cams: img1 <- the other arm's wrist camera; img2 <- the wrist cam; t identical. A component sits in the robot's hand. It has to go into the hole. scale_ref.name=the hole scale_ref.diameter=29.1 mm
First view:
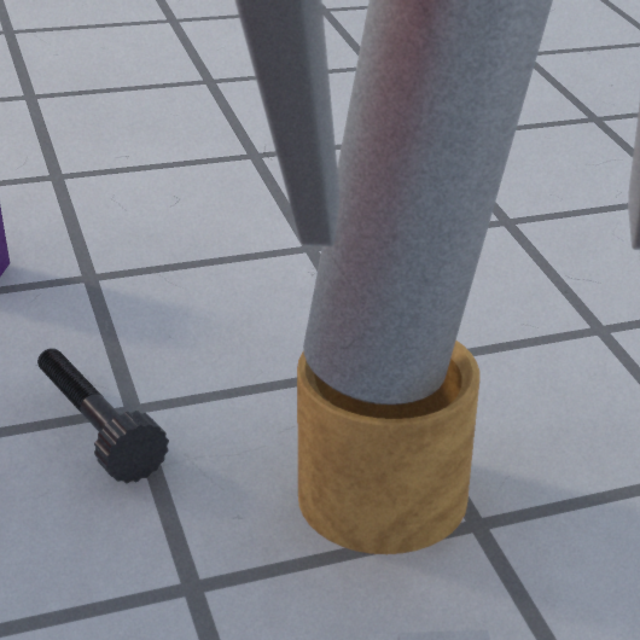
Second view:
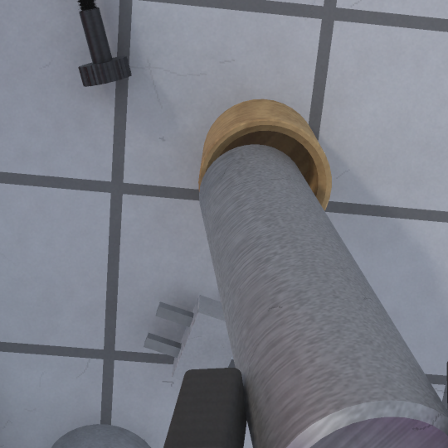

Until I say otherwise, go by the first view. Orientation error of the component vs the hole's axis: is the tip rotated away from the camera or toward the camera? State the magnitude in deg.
Away, 2 degrees
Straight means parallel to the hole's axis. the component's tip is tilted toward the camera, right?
no
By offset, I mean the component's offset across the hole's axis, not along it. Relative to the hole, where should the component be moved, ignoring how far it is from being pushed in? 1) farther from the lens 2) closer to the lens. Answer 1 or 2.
1
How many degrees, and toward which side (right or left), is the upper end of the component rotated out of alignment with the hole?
9° to the right
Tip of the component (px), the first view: [374, 362]
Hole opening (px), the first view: [389, 368]
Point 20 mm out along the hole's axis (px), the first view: [393, 280]
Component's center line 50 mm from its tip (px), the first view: [429, 129]
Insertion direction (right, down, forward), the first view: [-0.07, 0.79, 0.61]
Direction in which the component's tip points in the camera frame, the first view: [-0.22, 0.75, 0.62]
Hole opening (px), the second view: [265, 185]
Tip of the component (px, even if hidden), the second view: [251, 192]
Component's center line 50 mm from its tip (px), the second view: [289, 287]
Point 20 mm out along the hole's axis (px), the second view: [269, 208]
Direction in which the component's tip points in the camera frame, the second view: [-0.15, -0.39, 0.91]
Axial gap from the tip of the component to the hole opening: 3.1 mm
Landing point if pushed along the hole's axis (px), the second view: [250, 189]
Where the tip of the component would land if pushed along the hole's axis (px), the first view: [373, 375]
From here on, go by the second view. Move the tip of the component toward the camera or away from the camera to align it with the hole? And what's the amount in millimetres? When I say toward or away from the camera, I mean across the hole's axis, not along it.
Toward, 0.6 mm
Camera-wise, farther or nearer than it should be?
Farther
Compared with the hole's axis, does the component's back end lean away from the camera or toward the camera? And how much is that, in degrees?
Away, 7 degrees
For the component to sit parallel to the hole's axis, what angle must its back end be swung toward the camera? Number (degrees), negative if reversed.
7
